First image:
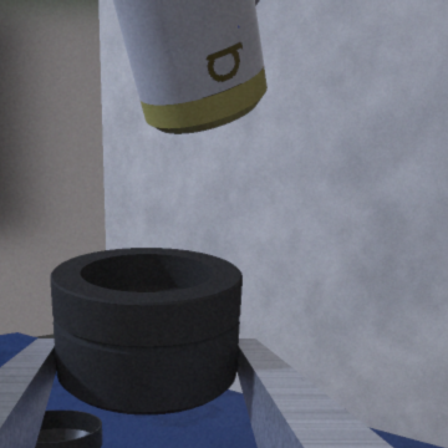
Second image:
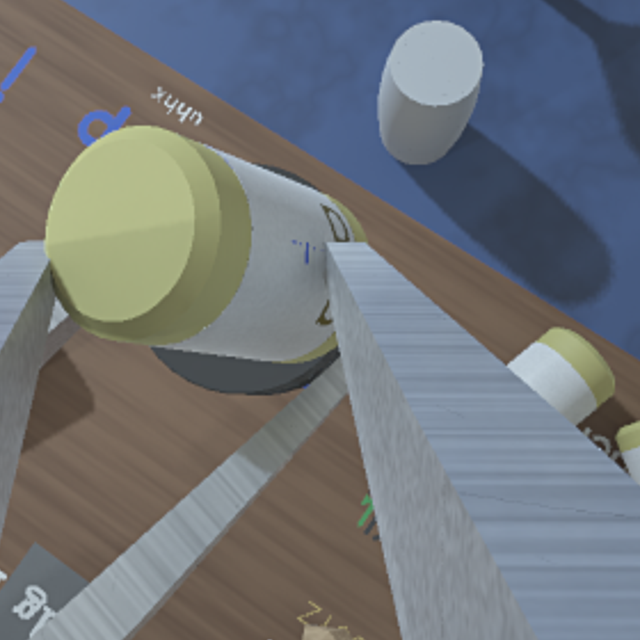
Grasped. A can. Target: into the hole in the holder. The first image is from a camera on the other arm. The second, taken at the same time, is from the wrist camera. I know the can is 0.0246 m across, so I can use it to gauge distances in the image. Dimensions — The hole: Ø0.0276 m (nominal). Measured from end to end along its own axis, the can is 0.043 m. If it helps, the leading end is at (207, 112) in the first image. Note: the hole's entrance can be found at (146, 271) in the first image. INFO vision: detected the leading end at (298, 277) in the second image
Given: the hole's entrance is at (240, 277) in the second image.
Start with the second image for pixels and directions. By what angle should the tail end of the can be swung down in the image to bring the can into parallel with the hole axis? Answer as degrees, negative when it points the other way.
2
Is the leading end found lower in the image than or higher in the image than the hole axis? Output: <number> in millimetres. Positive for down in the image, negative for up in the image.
4
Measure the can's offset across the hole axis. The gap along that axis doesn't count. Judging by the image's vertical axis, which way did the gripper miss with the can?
Down
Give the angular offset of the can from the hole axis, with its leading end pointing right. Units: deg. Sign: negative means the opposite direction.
20
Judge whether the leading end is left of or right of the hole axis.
right
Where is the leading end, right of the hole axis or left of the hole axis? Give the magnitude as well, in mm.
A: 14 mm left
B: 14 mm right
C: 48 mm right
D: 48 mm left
B
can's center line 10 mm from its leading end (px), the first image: (196, 60)
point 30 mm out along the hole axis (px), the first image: (146, 117)
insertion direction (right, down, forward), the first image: [0.00, 0.91, 0.42]
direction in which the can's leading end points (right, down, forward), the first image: [0.26, 0.76, 0.60]
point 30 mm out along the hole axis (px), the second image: (203, 256)
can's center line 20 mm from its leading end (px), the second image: (225, 258)
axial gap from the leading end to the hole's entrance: 31 mm
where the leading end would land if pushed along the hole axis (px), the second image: (322, 296)
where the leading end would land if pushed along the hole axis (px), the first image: (201, 261)
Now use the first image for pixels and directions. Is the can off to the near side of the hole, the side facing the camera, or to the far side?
far
